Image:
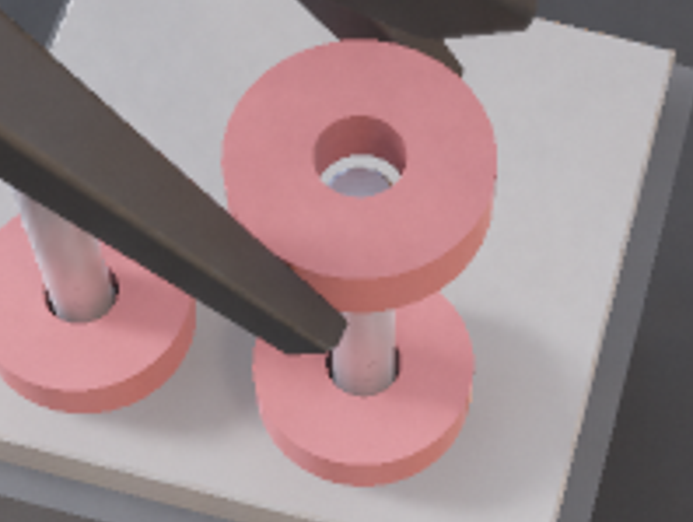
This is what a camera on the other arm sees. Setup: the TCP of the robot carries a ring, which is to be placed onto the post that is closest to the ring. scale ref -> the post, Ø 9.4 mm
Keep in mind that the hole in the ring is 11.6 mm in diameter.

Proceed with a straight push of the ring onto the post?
Yes. It's lined up and straight, so guide it straight on.
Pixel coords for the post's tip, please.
[360, 196]
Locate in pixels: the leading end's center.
[361, 194]
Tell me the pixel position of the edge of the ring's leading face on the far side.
[358, 82]
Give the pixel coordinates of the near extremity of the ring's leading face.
[363, 313]
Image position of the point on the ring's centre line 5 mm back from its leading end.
[360, 174]
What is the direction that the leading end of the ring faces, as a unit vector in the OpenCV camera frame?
[-0.05, 0.38, 0.92]
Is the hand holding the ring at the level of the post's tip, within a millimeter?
Yes
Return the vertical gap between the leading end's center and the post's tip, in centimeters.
0.03
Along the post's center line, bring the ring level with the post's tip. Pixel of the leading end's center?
[361, 195]
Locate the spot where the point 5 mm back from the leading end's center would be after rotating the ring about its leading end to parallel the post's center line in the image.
[360, 174]
